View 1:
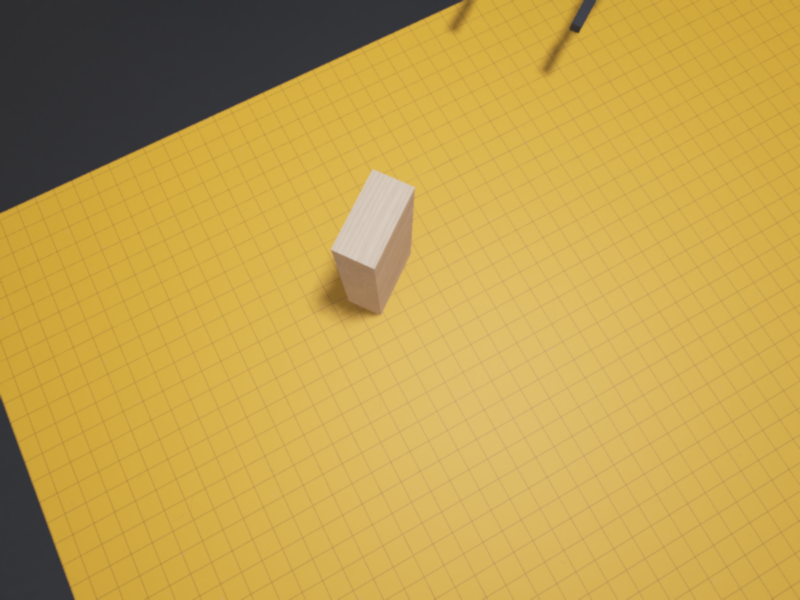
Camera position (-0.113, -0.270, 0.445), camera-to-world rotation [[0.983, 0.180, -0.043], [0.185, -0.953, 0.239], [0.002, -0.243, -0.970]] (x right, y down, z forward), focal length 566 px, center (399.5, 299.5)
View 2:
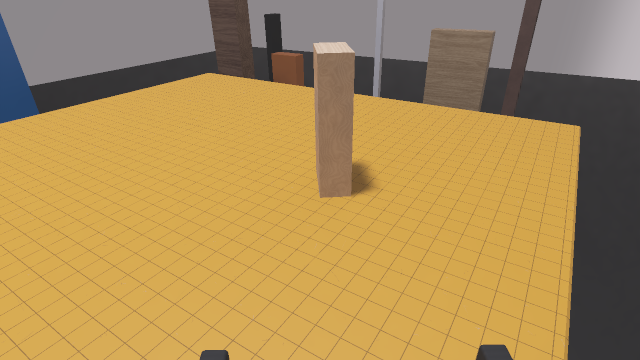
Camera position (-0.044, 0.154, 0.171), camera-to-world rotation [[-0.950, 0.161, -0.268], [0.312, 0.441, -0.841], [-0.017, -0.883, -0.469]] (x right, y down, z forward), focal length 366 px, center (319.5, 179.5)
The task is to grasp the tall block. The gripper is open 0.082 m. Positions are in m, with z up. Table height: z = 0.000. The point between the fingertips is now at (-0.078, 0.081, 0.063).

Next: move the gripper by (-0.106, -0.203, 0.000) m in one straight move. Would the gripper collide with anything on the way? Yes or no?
Yes

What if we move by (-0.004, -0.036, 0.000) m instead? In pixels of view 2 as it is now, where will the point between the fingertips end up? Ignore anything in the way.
(329, 279)

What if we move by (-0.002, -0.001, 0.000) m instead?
(356, 350)

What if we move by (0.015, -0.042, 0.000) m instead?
(280, 280)

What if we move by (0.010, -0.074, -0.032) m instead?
(281, 281)

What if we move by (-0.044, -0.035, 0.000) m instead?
(414, 259)

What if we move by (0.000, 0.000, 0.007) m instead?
(354, 339)
